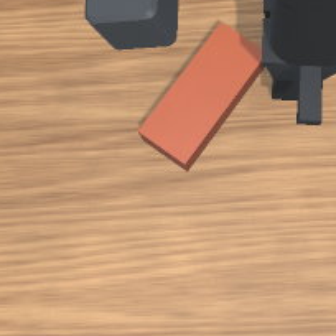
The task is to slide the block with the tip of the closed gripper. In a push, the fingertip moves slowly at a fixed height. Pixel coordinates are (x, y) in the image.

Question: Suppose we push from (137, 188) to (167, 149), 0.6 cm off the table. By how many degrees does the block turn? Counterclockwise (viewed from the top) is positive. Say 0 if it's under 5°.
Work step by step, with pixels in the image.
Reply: In the image, it goes mostly up.
The center of mass is at (204, 97).
The push's line passes through the center of mass.
Pushing up, through the center of mass, slides it with almost no turn.
Answer: 0
